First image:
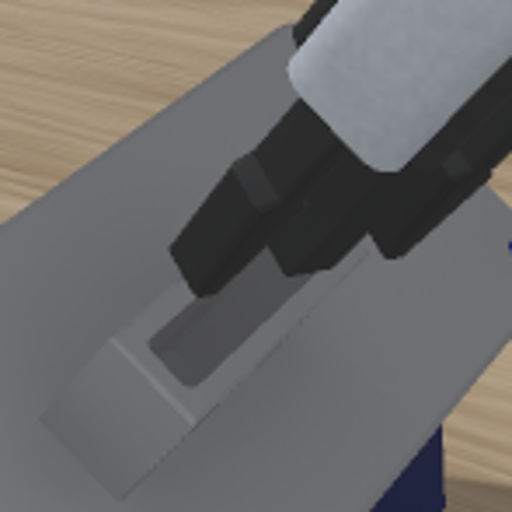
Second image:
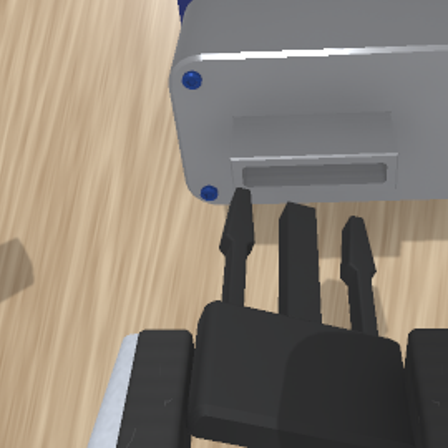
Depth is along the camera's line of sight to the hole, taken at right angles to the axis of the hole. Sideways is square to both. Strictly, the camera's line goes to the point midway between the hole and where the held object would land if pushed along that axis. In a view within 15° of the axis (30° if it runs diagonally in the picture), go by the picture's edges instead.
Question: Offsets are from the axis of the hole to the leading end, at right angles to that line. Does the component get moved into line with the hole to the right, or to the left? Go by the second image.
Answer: right
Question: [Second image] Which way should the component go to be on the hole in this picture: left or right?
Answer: right
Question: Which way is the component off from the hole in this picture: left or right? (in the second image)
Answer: left
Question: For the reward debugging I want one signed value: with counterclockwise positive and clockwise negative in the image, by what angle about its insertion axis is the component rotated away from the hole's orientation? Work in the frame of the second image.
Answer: -21.7°
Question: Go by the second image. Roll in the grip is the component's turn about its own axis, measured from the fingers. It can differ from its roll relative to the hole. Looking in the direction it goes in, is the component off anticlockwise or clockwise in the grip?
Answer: clockwise
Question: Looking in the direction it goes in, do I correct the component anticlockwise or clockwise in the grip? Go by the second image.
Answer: anticlockwise
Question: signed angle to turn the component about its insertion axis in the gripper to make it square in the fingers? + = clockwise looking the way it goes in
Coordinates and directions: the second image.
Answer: -20.3°
